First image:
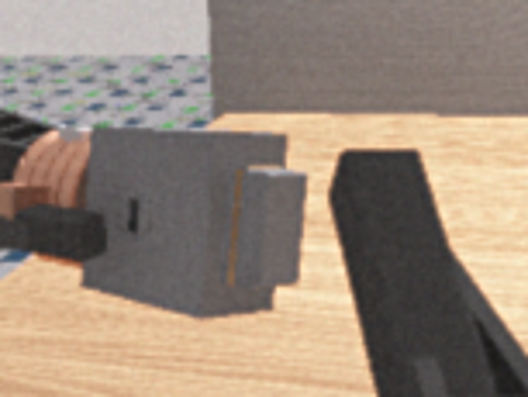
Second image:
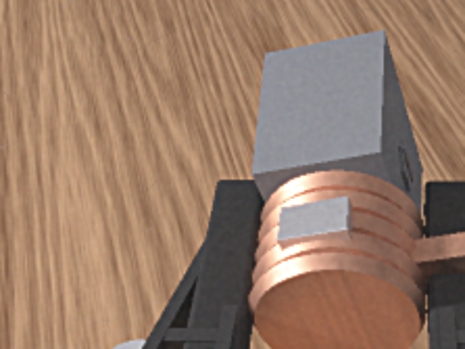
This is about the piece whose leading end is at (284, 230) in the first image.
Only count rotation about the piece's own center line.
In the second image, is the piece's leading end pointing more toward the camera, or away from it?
Away
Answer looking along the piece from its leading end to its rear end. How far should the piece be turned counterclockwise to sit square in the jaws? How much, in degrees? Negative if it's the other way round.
13.3
